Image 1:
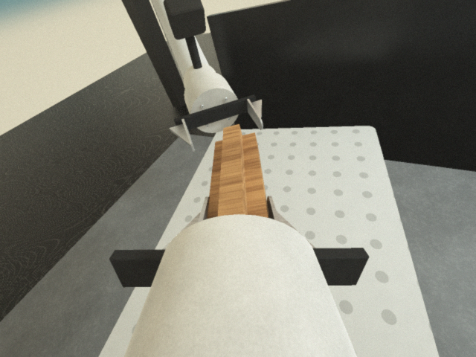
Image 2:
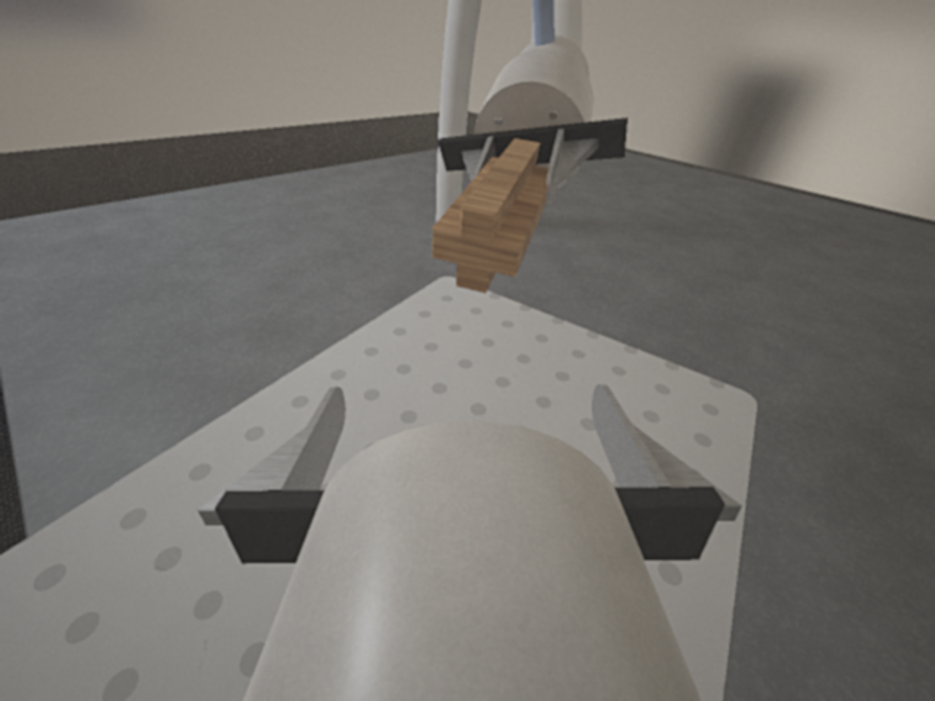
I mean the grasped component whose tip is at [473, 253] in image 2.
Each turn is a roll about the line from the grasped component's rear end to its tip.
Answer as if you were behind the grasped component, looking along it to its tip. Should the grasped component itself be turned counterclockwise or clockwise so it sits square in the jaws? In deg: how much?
14° clockwise

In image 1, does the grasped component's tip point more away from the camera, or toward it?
away

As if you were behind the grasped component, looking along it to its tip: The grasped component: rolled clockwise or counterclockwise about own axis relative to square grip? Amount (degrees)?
14° counterclockwise

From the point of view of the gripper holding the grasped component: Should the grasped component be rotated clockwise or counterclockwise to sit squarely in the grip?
clockwise

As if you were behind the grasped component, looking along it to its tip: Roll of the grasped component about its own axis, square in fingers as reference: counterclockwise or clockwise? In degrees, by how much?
14° counterclockwise
